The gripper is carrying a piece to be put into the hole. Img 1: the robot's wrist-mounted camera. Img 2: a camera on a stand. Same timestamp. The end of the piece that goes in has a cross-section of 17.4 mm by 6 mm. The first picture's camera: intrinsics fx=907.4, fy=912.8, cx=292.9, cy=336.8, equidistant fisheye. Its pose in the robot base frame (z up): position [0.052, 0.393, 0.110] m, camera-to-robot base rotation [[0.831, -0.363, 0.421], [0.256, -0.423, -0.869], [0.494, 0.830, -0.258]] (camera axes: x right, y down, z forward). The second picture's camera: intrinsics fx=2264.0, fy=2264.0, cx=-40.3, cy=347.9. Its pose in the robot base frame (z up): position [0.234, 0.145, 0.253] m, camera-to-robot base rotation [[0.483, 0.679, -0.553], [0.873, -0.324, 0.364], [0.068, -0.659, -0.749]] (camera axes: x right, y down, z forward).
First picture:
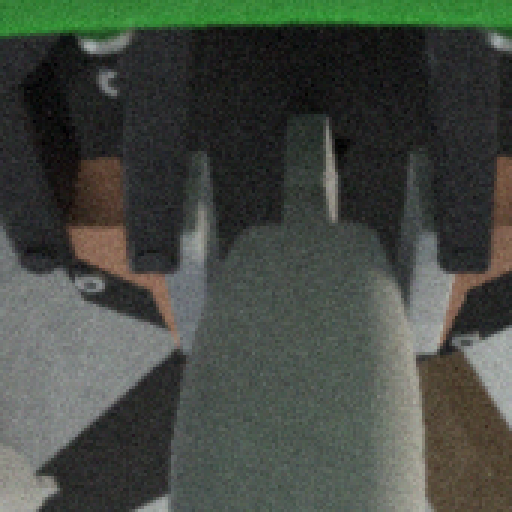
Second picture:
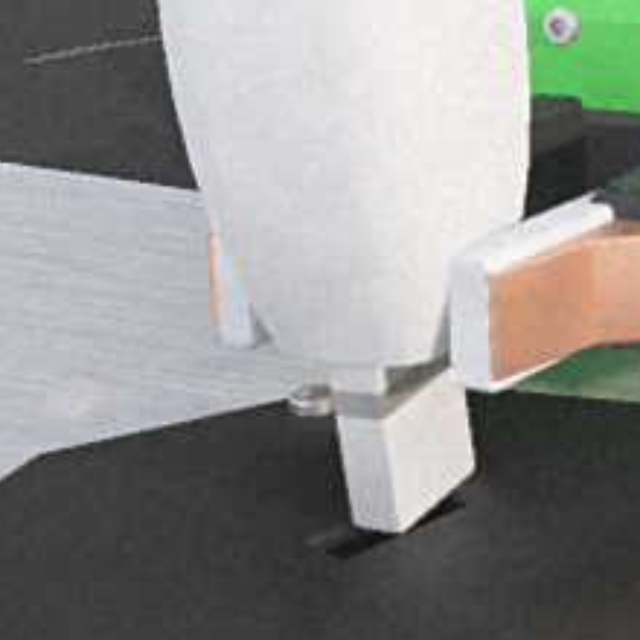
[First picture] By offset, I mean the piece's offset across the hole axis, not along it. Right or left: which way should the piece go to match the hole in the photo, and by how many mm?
Right, 1 mm
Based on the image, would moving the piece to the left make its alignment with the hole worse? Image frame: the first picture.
Yes
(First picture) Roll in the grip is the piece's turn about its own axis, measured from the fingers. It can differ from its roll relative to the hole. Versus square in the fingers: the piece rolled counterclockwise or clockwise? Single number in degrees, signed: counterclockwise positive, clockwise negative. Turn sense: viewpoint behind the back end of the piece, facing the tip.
7
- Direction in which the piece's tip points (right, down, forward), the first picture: [0.03, -0.89, 0.45]
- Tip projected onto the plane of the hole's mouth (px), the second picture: (415, 499)
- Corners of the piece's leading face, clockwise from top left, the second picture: (357, 526), (429, 466), (472, 471), (401, 532)
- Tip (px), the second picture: (415, 498)
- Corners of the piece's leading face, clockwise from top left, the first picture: (289, 116), (325, 113), (336, 177), (303, 178)
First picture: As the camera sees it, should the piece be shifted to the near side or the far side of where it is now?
the far side
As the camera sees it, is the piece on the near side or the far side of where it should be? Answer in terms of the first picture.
the near side
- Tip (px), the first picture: (314, 147)
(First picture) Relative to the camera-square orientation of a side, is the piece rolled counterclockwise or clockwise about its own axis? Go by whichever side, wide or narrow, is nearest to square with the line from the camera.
Counterclockwise
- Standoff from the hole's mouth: 0 mm
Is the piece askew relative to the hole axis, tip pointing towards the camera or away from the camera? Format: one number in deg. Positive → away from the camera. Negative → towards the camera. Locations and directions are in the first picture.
0
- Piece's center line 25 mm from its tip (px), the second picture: (385, 297)
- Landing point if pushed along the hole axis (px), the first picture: (314, 147)
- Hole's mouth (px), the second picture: (390, 521)
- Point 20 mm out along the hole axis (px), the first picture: (316, 272)
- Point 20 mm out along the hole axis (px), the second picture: (365, 359)
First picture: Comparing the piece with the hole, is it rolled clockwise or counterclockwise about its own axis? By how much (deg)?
23° counterclockwise
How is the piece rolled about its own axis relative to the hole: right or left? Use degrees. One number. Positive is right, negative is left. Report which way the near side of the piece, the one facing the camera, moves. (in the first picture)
-23
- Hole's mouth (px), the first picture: (318, 169)
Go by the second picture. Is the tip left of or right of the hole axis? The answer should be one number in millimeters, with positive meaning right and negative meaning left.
3
